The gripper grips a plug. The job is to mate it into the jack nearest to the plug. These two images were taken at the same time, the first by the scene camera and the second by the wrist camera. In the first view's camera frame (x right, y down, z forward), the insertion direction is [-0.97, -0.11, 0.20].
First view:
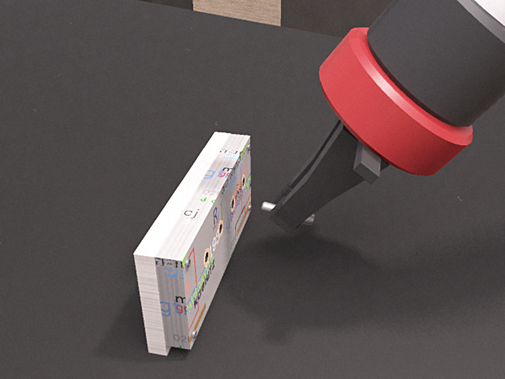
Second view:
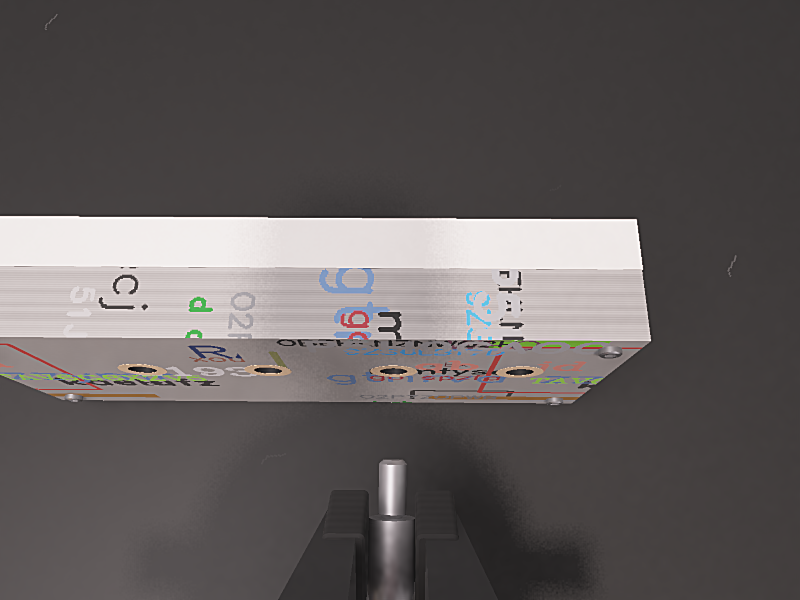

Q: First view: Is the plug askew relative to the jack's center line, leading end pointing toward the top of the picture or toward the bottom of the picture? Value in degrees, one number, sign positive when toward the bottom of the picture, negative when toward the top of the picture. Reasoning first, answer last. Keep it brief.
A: Leading end at [262, 205]
30 mm back along its center line: [311, 219]
If it were straight, that would be at [312, 211]
The difference has a component of 7.5 px toward the bottom of the picture
At about 1.71 px/mm, that's 7.5 / 1.71 = 4.4 mm
Its back end leans asin(4.4 / 30) = 8° that way, so its leading end points toward the top of the picture
=> -8
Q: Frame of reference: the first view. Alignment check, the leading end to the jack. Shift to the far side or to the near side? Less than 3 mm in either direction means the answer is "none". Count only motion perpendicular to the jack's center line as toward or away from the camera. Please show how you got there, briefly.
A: The first view: leading end at [262, 205], jack at [232, 203]
The second view: leading end at [393, 459], jack at [393, 371]
Let g be the gap along the axis, d the offset away from the first view's camera, and s the offset downward in the first view
s ≈ -1.0 mm
In the first view it looks 17.5 mm out along the axis: 0.97 g + 0.23 d = 17.5
In the second view it looks 0.1 mm across the axis (right is positive): 0.84 d - 0.55 s = 0.1
Solving: g = 18.2 mm, d = -0.5 mm
=> none
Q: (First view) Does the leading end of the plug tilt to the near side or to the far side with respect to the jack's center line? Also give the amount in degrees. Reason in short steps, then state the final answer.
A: If it were straight, the plug would be seen about 79° from end-on
It's seen about 85° from end-on
Its back end leans 85 - 79 = 6° to the far side, so its leading end points to the near side
=> Near side, 6°
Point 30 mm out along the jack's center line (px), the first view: [281, 209]
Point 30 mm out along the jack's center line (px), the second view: [392, 523]
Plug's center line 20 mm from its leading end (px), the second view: [391, 566]
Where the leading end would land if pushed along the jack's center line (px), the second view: [394, 370]
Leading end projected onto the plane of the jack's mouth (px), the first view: [232, 202]
